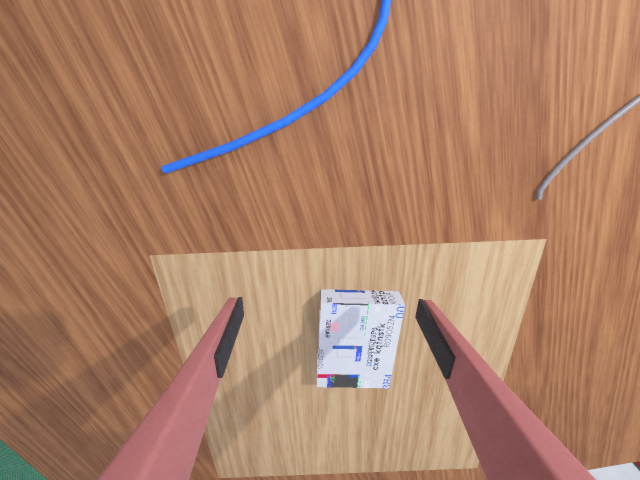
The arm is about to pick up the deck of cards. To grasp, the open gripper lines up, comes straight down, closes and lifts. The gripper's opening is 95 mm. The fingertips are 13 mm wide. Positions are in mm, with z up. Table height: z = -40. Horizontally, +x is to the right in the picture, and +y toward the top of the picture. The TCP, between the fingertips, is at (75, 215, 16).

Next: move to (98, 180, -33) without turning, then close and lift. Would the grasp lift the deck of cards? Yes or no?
Yes

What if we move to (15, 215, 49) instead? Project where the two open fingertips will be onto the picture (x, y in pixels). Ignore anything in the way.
(89, 353) and (306, 355)

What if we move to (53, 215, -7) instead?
(216, 283) and (370, 285)
